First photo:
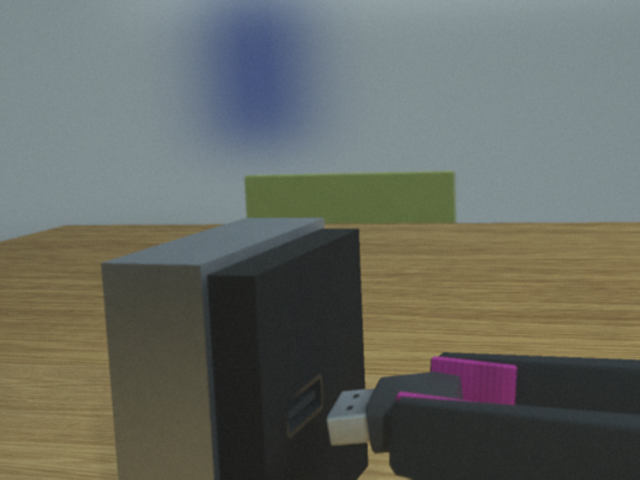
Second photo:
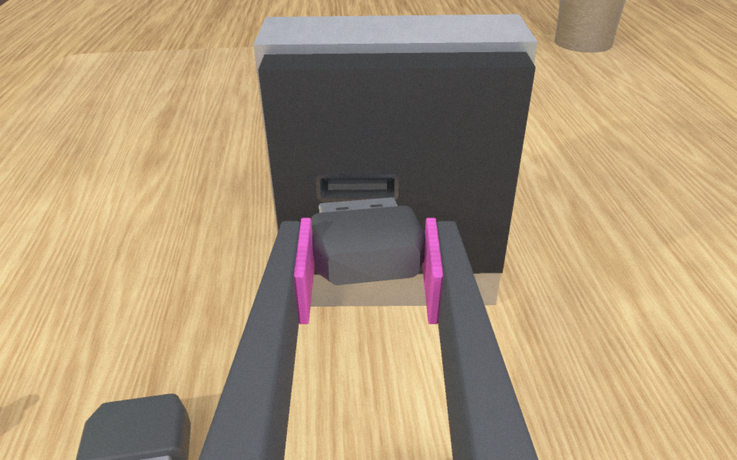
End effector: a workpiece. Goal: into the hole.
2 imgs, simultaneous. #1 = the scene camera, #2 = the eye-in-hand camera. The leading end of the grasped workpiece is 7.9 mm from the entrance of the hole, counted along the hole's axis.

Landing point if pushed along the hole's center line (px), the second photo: [357, 195]
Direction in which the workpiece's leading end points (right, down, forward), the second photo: [-0.16, -0.48, 0.86]
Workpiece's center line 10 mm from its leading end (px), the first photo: [377, 413]
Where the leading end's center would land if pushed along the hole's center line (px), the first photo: [305, 415]
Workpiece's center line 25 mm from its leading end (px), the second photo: [371, 255]
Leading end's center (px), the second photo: [357, 210]

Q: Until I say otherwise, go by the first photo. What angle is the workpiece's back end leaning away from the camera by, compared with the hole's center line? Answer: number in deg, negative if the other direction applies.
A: 6.7

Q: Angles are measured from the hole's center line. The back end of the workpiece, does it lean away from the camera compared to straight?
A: Yes
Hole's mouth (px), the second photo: [357, 188]
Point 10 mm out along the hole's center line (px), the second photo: [356, 207]
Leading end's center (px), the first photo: [336, 417]

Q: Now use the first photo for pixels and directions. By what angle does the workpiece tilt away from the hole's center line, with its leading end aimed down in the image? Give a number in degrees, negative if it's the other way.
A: 9.5

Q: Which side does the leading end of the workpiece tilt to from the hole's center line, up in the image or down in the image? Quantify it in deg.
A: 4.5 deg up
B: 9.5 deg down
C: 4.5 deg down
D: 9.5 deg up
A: B
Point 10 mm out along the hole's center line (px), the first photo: [344, 407]
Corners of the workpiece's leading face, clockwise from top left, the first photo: [342, 390], [346, 417], [330, 446], [325, 417]

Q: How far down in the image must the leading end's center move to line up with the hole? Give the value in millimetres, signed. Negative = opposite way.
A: -2.4

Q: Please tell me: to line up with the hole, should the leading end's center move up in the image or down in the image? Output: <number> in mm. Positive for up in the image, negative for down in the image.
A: 2.4

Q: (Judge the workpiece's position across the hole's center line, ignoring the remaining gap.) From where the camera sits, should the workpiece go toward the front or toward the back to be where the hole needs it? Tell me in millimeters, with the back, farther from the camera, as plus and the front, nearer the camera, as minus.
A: -0.9 mm

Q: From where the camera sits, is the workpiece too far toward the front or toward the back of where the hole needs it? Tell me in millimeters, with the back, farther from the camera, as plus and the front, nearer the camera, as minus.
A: +0.9 mm
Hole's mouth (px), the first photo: [305, 404]
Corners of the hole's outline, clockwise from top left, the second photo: [319, 178], [394, 177], [394, 197], [321, 198]

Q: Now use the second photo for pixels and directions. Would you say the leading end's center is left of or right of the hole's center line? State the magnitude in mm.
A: Right, 0.1 mm

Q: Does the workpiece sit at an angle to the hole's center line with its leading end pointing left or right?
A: Left

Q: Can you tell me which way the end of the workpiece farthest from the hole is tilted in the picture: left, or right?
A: Right

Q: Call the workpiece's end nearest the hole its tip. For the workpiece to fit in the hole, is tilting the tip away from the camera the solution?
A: No

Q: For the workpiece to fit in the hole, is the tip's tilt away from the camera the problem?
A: Yes
